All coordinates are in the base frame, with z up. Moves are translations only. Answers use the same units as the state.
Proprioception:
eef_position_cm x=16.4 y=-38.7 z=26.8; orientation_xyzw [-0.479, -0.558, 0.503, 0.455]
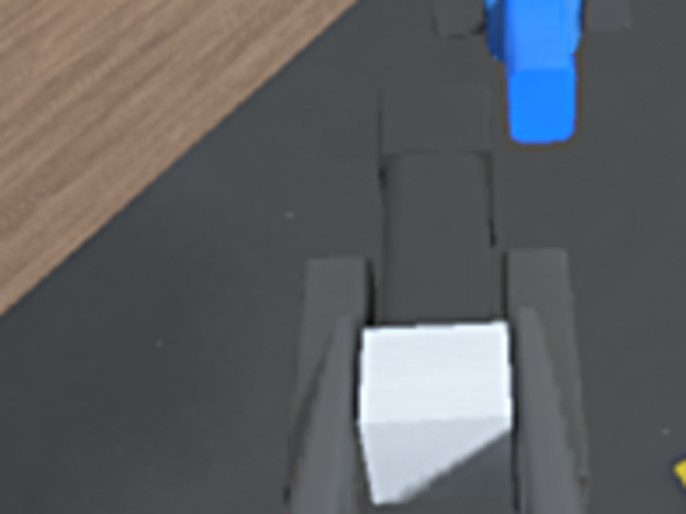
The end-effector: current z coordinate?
26.8 cm
